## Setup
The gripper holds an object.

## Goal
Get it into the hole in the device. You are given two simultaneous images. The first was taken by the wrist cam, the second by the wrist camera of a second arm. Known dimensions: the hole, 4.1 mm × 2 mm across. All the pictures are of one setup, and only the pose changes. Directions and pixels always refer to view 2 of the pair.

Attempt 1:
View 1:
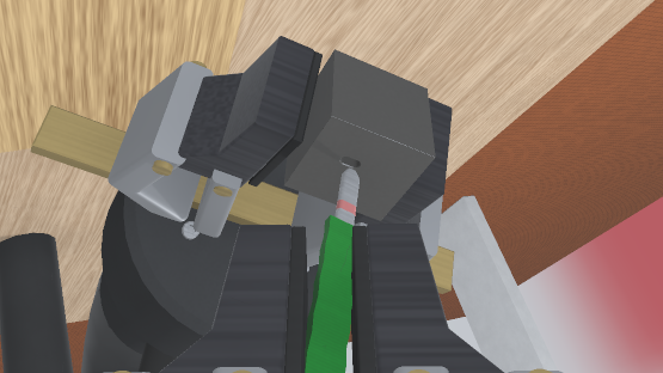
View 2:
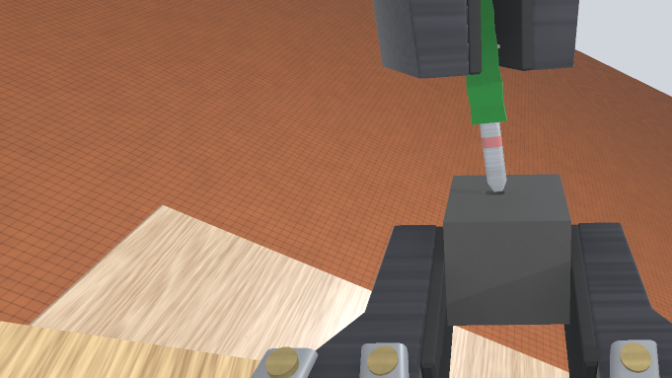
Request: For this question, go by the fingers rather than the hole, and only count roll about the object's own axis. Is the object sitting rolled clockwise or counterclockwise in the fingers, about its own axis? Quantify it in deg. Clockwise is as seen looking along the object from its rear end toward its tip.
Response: 29.0 degrees clockwise
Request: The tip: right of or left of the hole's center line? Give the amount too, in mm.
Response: 1 mm right
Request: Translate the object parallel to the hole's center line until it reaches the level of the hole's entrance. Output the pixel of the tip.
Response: [498, 194]

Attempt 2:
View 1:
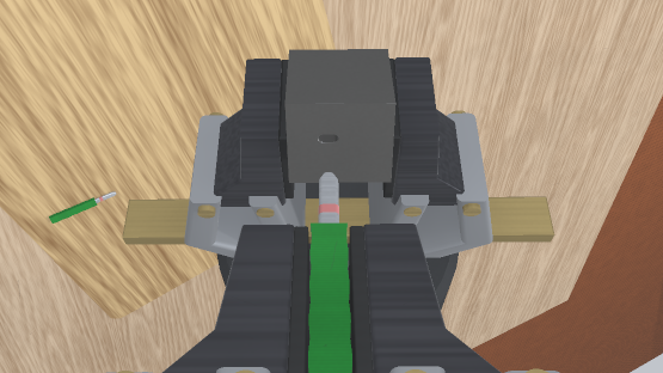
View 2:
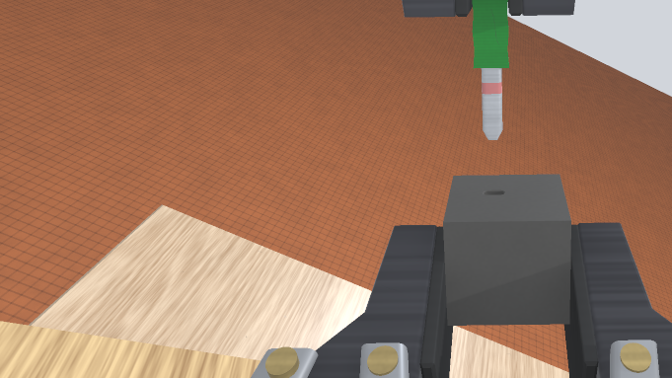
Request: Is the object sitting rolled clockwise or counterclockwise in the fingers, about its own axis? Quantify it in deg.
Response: 0.0 degrees
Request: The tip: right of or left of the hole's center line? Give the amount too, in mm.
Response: 0 mm
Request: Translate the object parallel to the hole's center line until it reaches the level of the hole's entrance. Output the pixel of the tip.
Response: [493, 192]

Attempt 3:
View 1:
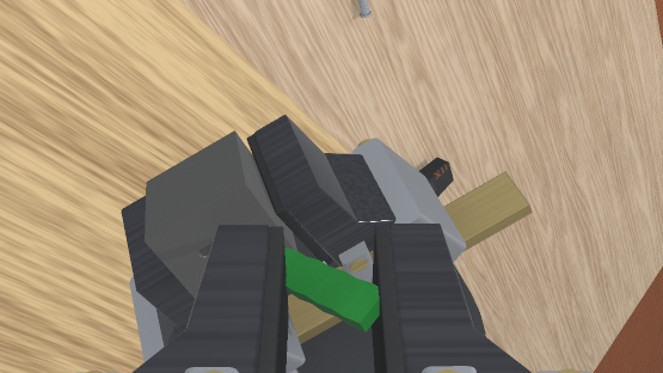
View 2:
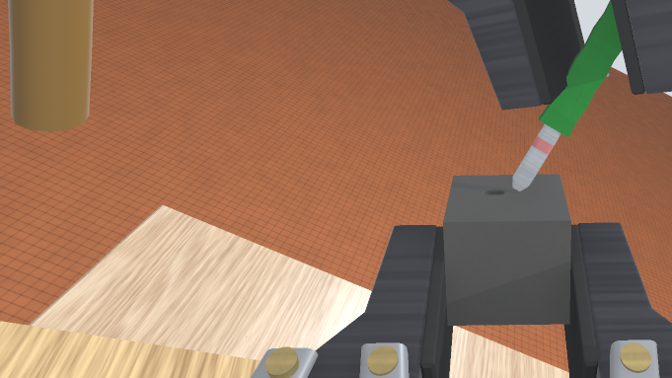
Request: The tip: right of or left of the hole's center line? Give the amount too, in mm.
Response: 4 mm right
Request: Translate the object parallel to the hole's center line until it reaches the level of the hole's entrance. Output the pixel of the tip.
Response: [516, 192]

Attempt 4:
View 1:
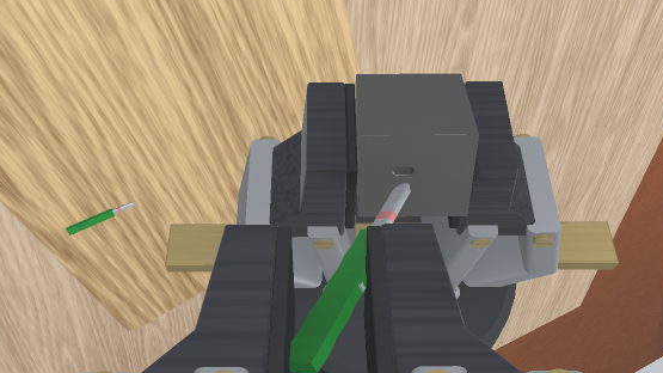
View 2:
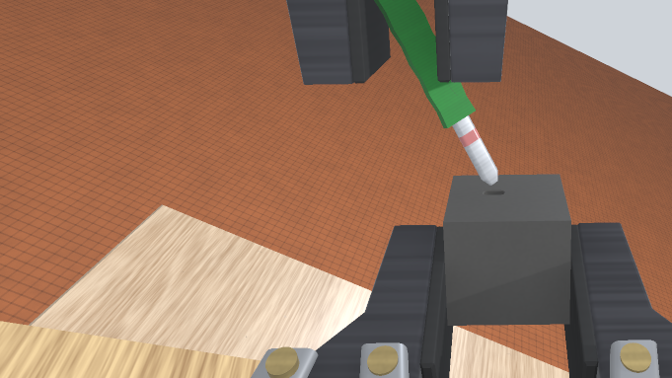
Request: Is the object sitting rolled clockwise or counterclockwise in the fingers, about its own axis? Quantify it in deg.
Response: 30.9 degrees counterclockwise
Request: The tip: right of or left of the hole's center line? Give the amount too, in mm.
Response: 0 mm
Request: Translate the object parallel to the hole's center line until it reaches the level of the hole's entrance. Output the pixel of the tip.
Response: [494, 195]
